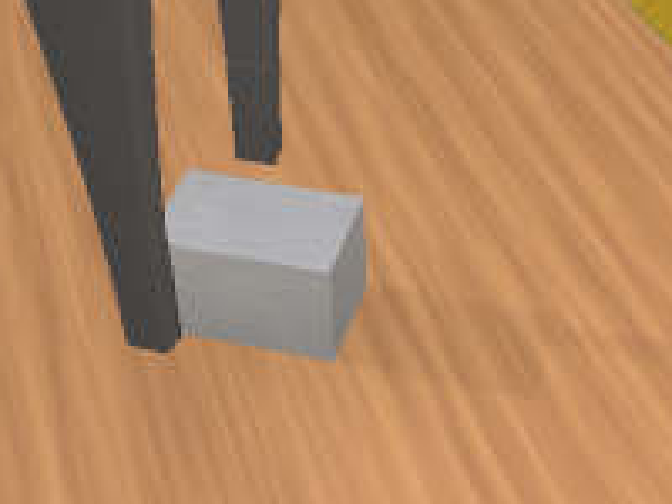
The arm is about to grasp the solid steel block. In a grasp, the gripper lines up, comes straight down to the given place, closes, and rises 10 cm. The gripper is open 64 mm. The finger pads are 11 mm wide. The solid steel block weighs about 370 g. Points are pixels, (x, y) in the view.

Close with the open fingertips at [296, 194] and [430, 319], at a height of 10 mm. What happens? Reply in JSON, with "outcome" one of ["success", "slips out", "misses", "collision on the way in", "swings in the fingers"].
{"outcome": "slips out"}
